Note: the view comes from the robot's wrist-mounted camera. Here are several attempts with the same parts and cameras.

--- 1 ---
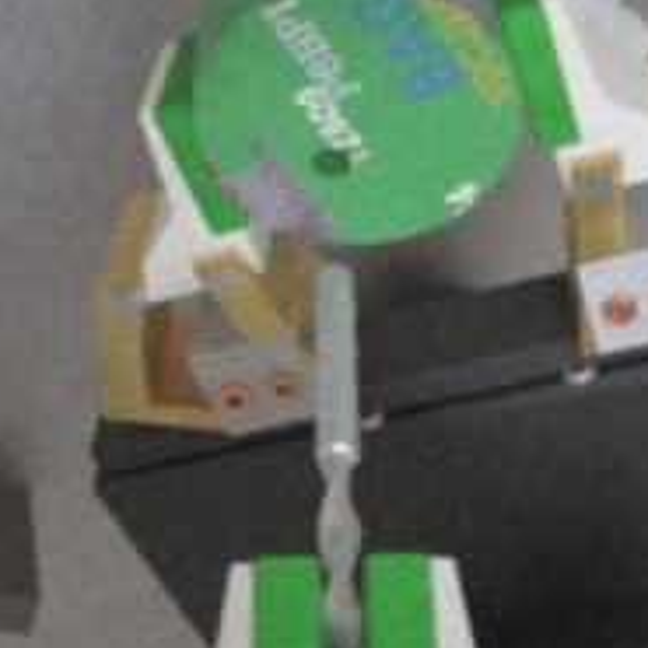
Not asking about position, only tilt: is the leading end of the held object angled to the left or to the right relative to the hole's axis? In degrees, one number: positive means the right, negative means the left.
0

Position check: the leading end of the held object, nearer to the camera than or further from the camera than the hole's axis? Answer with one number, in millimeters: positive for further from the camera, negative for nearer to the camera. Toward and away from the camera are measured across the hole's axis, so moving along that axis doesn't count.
0.0

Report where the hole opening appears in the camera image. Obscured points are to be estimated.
[331, 163]

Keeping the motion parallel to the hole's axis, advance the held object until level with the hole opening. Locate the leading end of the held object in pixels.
[331, 163]

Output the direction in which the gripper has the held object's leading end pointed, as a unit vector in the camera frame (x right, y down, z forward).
[-0.05, -0.79, 0.61]

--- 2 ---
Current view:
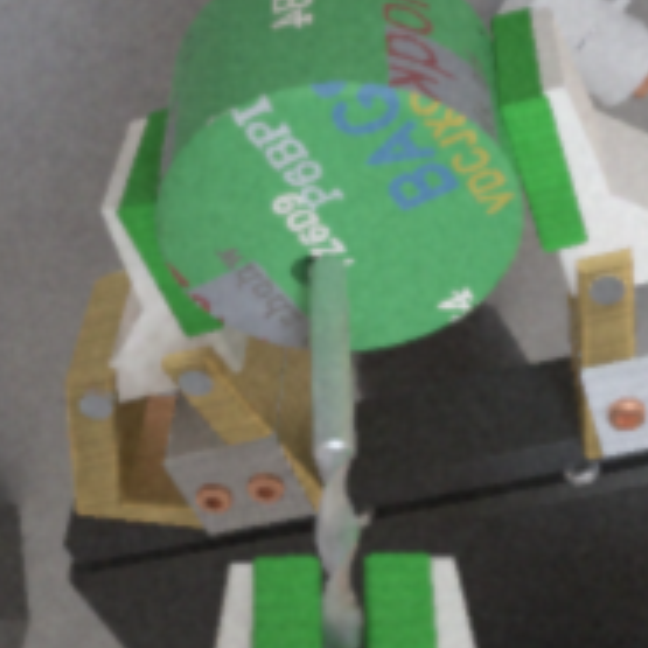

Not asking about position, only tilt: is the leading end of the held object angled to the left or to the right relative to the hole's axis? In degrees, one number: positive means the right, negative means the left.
-1

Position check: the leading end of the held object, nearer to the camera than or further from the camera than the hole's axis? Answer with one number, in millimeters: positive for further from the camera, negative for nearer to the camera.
-0.8

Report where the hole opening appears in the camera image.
[312, 271]

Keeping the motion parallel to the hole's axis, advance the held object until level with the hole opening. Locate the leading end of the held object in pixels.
[327, 265]

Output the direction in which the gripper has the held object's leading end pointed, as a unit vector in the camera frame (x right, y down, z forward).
[-0.06, -0.81, 0.59]

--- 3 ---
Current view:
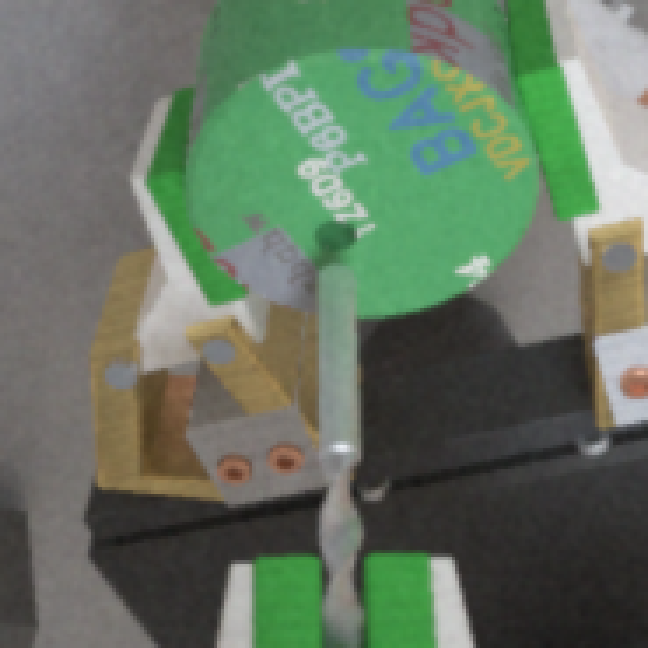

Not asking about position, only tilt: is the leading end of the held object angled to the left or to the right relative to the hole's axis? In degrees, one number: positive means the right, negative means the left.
0

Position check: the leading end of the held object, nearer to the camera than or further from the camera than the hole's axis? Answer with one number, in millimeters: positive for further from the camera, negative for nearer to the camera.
0.0

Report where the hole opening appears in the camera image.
[335, 236]

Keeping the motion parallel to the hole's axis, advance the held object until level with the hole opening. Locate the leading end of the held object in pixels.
[335, 236]

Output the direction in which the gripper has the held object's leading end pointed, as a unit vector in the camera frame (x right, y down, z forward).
[-0.04, -0.79, 0.61]

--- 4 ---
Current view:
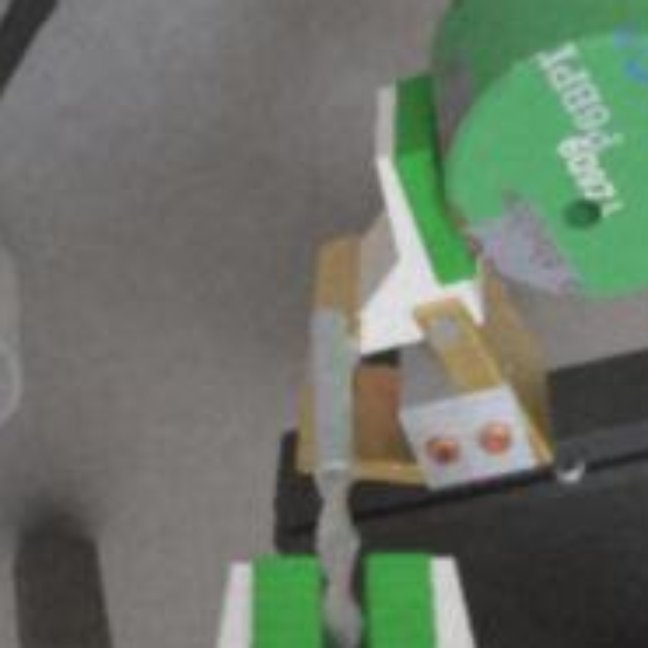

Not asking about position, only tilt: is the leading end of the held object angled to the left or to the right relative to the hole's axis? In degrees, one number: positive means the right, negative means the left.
-2

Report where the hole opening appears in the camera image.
[582, 214]

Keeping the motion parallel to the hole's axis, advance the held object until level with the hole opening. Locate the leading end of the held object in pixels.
[326, 247]

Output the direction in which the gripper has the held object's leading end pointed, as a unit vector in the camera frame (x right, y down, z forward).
[-0.07, -0.69, 0.72]

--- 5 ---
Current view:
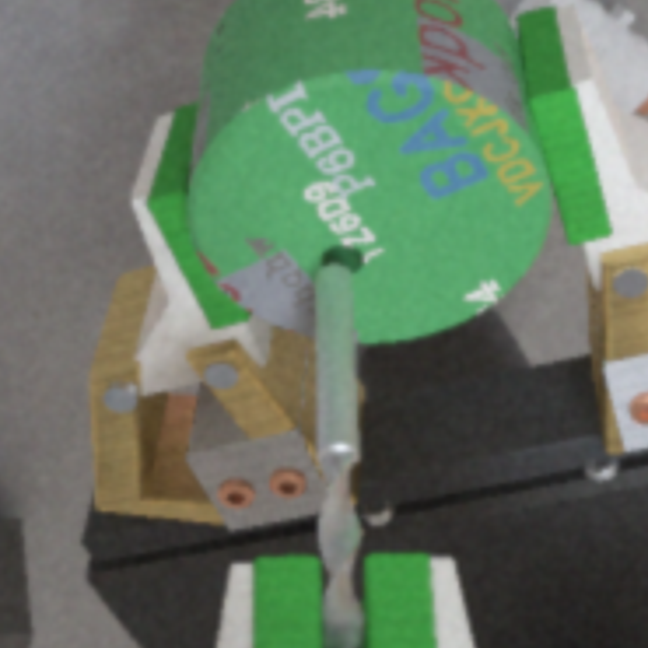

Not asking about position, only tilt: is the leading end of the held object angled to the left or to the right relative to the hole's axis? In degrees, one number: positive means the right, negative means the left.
0

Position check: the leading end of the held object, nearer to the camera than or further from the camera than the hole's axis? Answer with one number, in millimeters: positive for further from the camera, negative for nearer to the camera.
0.5

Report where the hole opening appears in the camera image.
[342, 260]

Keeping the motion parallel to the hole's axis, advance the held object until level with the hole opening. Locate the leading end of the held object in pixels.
[333, 263]

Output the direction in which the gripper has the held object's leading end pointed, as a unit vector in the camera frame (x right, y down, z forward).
[-0.05, -0.79, 0.61]
